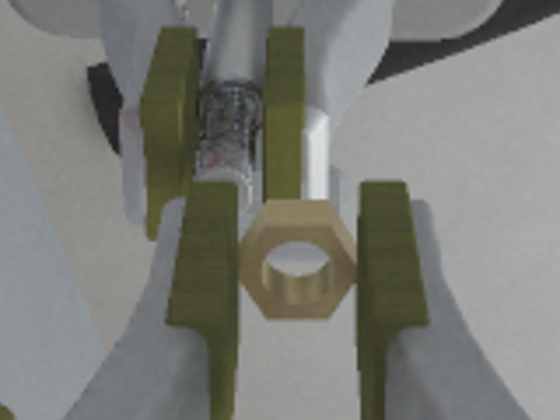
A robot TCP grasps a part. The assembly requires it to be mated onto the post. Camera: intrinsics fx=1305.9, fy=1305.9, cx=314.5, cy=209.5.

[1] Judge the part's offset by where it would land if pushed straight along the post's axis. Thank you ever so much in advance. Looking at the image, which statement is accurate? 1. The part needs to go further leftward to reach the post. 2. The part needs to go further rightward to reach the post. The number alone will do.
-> 1
